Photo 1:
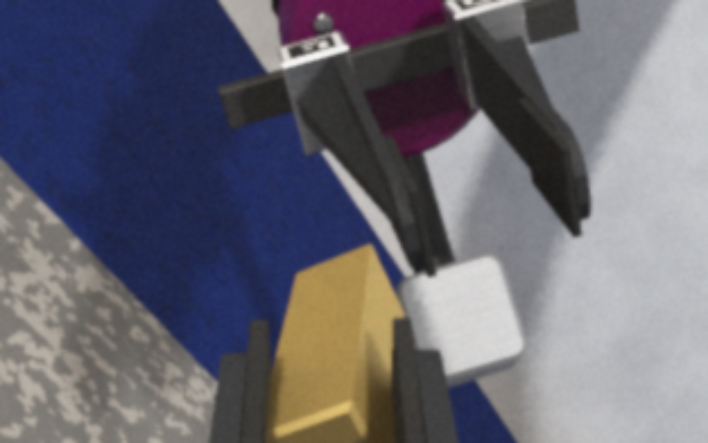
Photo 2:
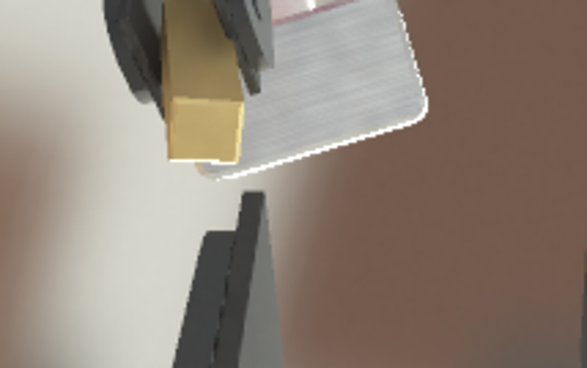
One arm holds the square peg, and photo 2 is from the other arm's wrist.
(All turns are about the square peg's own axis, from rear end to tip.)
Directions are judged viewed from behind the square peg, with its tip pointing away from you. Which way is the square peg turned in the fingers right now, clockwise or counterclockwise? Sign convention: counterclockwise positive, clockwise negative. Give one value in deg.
24

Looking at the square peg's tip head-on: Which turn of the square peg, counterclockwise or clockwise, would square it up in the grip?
counterclockwise

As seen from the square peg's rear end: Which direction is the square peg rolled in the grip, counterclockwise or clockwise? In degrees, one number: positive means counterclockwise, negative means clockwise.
24

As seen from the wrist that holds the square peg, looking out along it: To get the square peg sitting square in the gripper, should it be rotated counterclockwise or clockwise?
clockwise
